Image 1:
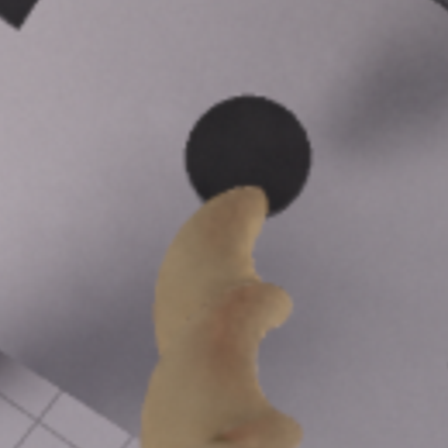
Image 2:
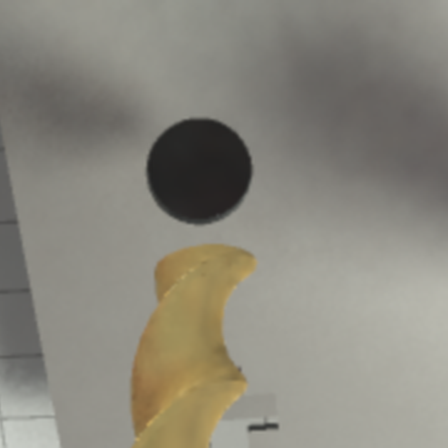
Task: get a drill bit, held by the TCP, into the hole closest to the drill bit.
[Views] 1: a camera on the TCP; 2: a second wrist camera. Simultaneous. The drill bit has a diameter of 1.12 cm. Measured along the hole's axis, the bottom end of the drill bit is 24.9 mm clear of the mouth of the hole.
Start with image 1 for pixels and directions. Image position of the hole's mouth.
(247, 159)
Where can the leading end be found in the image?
(223, 238)
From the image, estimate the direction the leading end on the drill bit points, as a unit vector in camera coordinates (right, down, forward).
[0.01, -0.44, 0.90]
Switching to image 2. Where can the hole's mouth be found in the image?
(198, 172)
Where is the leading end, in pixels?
(205, 267)
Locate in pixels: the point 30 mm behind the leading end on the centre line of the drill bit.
(186, 398)
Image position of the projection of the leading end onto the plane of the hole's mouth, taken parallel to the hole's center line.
(216, 184)
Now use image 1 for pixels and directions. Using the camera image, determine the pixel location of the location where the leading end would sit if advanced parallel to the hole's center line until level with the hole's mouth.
(223, 166)
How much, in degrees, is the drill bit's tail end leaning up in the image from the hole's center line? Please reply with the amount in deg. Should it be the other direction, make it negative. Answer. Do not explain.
1
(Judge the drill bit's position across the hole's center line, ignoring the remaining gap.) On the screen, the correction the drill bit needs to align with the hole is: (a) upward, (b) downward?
(a) upward
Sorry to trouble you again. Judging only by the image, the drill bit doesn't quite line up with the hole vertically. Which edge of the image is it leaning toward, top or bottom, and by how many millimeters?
Bottom, 1 mm
